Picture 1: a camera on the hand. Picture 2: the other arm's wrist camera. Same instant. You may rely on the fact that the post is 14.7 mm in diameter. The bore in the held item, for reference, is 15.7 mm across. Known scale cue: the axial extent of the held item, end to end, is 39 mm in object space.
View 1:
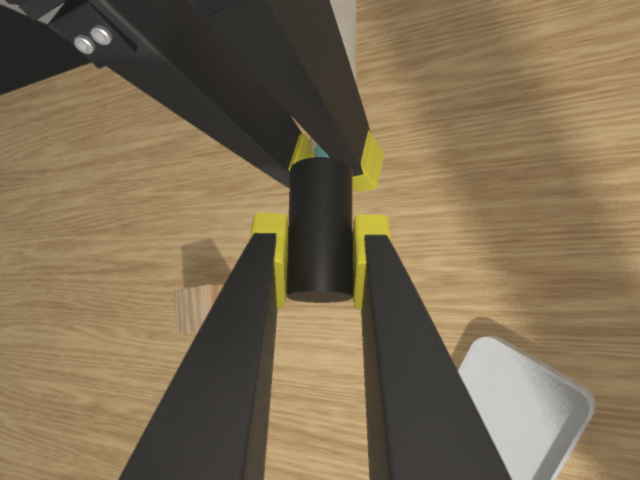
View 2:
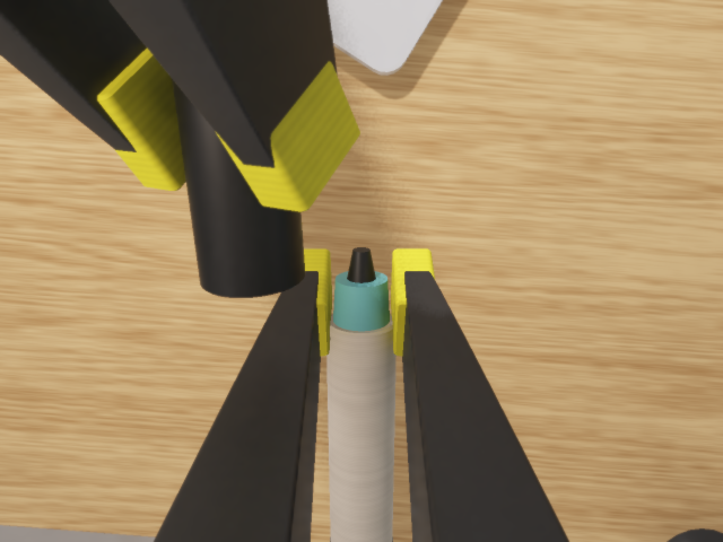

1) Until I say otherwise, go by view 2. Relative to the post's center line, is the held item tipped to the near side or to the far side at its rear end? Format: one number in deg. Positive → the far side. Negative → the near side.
-2

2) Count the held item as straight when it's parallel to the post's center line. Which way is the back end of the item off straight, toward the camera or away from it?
Toward the camera, by 2°.

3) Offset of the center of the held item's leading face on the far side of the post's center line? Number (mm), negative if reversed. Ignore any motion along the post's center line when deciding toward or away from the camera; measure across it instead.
-36.2

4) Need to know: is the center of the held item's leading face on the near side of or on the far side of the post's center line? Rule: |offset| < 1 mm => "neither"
Near side

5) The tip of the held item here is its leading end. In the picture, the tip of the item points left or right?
right

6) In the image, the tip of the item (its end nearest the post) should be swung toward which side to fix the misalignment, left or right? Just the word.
left
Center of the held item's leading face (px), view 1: (321, 169)
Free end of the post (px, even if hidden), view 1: (332, 195)
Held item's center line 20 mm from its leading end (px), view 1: (320, 232)
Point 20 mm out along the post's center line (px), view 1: (332, 246)
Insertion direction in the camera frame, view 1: [0.02, -0.97, 0.23]
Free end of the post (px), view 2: (361, 249)
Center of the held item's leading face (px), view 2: (253, 278)
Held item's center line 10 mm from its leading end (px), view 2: (248, 226)
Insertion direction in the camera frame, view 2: [0.00, 0.95, 0.32]
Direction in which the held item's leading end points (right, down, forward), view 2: [0.03, 0.93, 0.36]
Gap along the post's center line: 5.8 mm
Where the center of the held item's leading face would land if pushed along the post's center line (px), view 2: (255, 307)
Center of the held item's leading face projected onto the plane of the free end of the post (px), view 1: (321, 152)
